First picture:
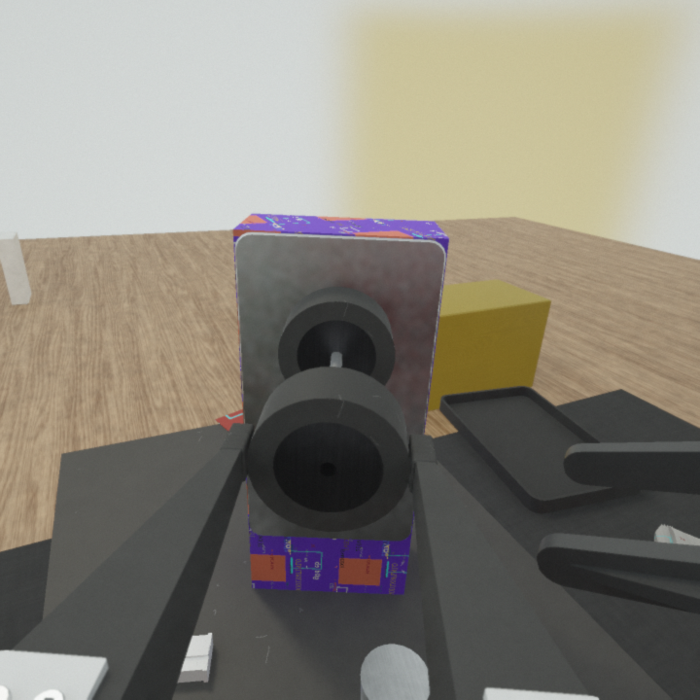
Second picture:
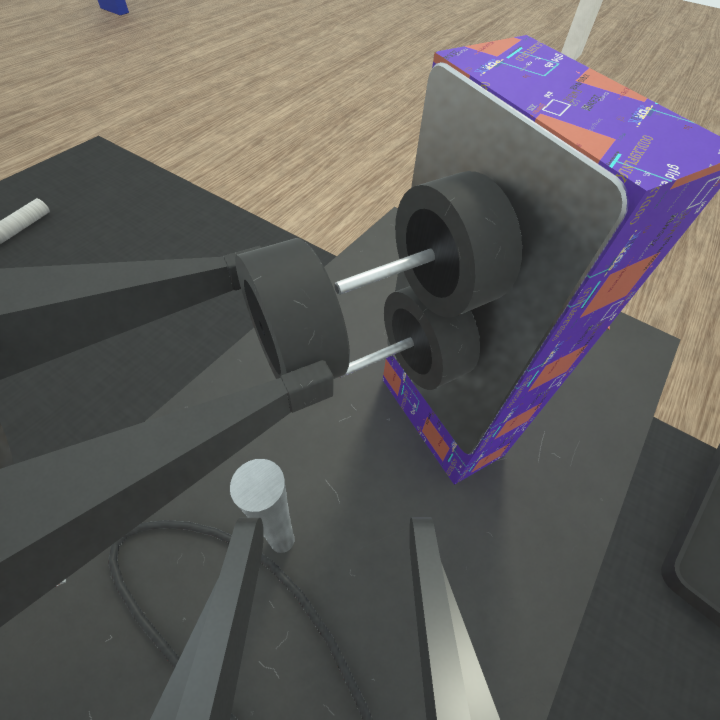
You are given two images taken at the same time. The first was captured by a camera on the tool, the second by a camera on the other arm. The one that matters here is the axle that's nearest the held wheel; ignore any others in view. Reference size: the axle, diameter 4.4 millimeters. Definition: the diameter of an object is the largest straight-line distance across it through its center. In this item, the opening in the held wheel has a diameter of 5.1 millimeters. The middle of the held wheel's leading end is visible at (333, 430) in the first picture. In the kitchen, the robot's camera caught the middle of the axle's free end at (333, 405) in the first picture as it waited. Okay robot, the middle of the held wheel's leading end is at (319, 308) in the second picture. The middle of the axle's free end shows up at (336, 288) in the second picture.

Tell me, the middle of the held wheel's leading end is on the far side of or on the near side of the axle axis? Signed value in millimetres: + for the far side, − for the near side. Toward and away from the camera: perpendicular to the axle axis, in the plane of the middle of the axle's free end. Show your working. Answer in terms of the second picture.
The second picture: leading end at (319, 308), axle at (336, 288)
The first picture: leading end at (333, 430), axle at (333, 405)
Let g be the gap along the axis, d the offset away from the second picture's camera, and s the offset downward in the second picture
s ≈ 4.2 mm
In the second picture it looks 7.7 mm out along the axis: 0.95 g + 0.32 d = 7.7
In the first picture it looks 0.6 mm across the axis (right is positive): -0.62 d + 0.78 s = 0.6
Solving: g = 6.7 mm, d = 4.3 mm
Answer: 4.3
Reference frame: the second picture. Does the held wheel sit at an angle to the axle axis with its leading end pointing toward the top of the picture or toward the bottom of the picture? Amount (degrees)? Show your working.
Leading end at (319, 308)
20 mm back along its center line: (264, 327)
If it were straight, that would be at (264, 328)
The difference has a component of 1.6 px toward the top of the picture
At about 3.08 px/mm, that's 1.6 / 3.08 = 0.5 mm
Its tail end leans asin(0.5 / 20) = 1° that way, so its leading end points toward the bottom of the picture
Answer: 1 degree down
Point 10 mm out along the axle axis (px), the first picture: (331, 420)
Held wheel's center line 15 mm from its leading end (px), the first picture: (329, 457)
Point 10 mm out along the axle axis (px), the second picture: (309, 298)
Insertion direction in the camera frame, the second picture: [0.87, -0.37, 0.31]
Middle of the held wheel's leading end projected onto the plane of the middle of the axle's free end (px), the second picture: (337, 301)
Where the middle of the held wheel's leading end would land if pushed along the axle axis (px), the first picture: (333, 419)
